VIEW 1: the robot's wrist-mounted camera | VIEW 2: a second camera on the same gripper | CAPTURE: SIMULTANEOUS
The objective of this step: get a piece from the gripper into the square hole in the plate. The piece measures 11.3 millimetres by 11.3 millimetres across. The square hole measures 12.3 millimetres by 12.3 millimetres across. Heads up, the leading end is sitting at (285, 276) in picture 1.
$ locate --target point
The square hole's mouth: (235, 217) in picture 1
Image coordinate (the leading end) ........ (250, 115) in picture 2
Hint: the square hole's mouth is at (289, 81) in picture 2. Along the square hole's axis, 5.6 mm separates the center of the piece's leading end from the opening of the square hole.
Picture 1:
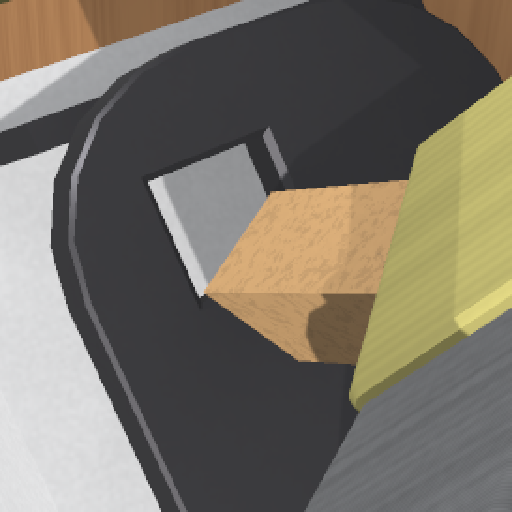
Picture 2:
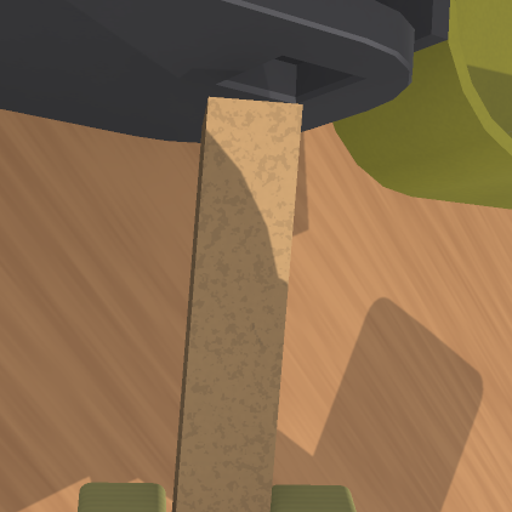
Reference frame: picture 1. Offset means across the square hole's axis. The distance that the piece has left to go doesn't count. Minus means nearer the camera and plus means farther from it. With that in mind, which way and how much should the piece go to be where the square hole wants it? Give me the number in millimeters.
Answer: -1.2 mm

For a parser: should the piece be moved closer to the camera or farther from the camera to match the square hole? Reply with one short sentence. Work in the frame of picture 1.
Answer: It should be moved closer to the camera.

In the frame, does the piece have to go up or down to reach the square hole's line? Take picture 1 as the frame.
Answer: It has to go up in the frame.

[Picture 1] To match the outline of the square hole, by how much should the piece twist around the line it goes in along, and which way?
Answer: Clockwise, 31°.

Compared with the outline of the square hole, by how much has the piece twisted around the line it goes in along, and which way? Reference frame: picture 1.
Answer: Anticlockwise, 31°.

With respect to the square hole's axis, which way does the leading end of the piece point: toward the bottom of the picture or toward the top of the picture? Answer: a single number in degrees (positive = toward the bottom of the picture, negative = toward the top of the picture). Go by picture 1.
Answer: -3

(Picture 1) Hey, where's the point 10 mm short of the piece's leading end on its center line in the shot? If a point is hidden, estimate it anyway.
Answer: (338, 276)

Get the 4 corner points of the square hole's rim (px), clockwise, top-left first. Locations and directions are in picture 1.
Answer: (150, 181), (265, 135), (314, 250), (204, 302)

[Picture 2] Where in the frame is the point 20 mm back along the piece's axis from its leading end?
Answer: (237, 276)

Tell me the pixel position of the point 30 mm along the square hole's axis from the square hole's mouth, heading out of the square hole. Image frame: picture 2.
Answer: (279, 316)

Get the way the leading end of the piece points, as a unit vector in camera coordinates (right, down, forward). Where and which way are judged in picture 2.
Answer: [0.08, -1.00, -0.02]

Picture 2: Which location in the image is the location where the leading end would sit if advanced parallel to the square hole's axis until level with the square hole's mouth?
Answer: (252, 70)

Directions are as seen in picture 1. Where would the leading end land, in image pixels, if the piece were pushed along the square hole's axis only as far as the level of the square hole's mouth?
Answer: (258, 279)

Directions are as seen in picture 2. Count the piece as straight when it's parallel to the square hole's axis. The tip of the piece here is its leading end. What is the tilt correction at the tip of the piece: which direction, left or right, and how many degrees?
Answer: Left, 2°

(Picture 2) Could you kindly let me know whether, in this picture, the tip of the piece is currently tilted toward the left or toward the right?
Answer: The tip is tilted toward the right.

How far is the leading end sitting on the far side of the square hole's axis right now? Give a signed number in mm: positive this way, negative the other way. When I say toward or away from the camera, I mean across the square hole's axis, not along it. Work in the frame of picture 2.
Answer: -4.2

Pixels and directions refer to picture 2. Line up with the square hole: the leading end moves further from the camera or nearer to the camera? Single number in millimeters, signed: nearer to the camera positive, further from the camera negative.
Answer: -4.2
